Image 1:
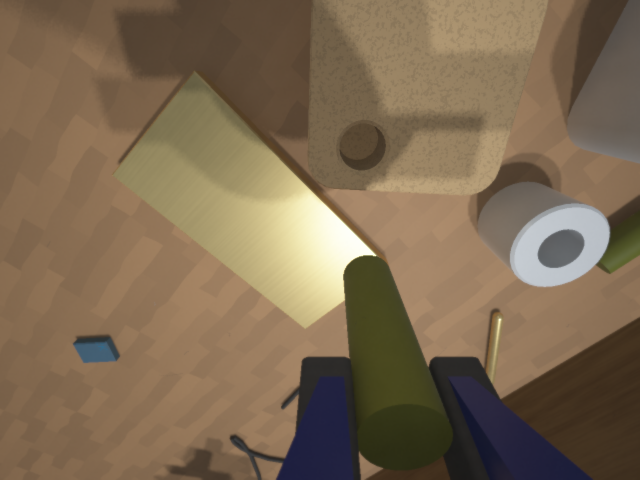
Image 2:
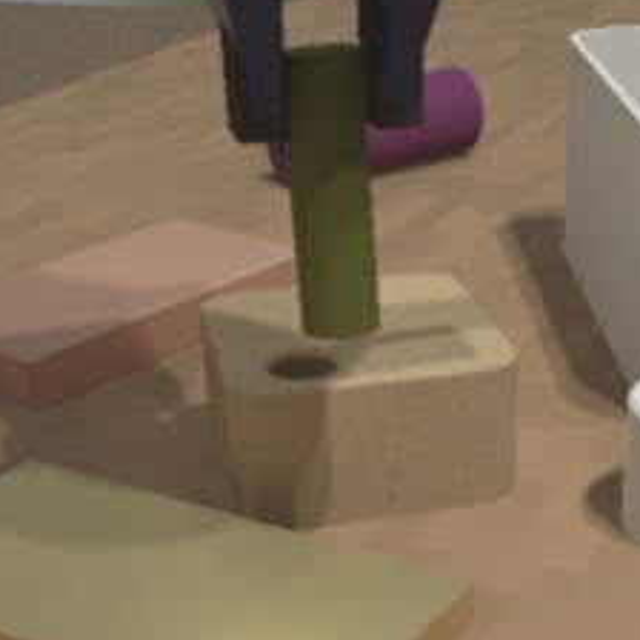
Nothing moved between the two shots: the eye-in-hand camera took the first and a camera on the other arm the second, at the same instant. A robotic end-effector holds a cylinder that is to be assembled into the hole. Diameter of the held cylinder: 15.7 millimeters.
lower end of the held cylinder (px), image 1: [366, 276]
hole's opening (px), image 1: [362, 148]
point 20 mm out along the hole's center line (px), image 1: [370, 161]
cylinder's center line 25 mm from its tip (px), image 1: [378, 328]
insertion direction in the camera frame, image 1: [0.00, -0.41, 0.91]
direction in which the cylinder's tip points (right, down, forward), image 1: [0.01, -0.34, 0.94]
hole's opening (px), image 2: [302, 363]
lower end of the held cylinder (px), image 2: [341, 327]
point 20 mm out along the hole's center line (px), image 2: [296, 278]
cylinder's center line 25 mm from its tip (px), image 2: [331, 199]
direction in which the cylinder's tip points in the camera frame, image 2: [0.06, 0.88, 0.48]
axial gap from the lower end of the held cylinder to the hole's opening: 2.20 cm
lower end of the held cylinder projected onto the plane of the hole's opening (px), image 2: [346, 428]
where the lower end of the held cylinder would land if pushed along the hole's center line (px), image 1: [360, 244]
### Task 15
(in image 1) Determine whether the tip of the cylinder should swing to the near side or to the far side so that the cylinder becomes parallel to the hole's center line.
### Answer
near side
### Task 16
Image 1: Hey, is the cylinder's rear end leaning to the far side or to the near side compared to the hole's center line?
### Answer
near side
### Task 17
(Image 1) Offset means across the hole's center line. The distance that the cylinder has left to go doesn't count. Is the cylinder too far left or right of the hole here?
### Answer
left
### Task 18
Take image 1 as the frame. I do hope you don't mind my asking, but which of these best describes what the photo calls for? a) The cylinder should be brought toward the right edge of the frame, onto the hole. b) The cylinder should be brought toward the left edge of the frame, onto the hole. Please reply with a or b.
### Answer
a
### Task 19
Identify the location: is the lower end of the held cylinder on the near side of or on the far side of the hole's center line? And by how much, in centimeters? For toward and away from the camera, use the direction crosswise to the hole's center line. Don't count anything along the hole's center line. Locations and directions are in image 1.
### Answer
far side, 3.55 cm
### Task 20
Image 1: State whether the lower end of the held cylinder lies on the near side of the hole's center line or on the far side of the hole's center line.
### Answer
far side
